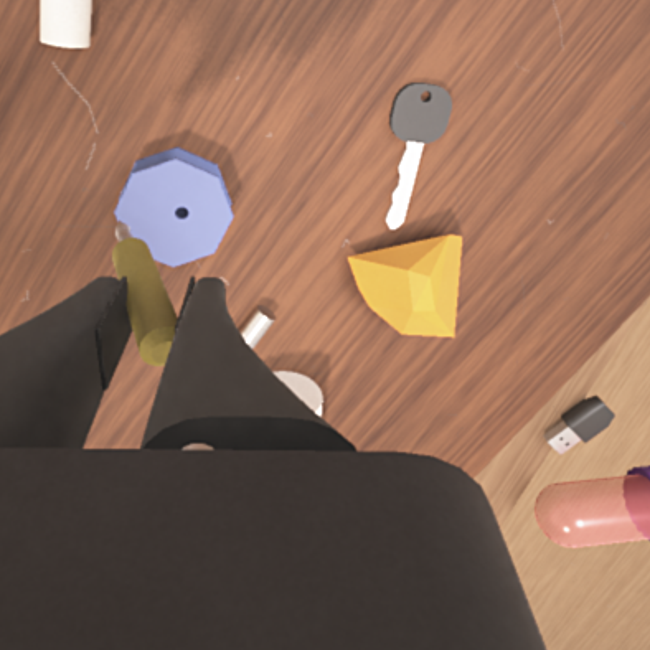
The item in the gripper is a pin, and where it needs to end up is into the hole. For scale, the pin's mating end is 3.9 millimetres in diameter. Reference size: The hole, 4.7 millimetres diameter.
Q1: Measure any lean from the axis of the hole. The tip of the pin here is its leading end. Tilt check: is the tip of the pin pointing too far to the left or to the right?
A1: left
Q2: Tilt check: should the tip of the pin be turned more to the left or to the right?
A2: right
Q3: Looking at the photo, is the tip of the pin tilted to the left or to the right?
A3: To the left.
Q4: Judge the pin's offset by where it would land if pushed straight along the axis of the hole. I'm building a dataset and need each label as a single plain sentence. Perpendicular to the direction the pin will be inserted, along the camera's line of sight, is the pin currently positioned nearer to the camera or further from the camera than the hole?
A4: It is positioned nearer to the camera.
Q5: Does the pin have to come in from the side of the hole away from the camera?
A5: No
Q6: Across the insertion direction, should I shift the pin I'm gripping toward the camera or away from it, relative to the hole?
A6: I should shift it away from the camera.
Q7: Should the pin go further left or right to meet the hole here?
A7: right
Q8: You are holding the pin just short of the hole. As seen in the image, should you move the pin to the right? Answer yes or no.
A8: Yes
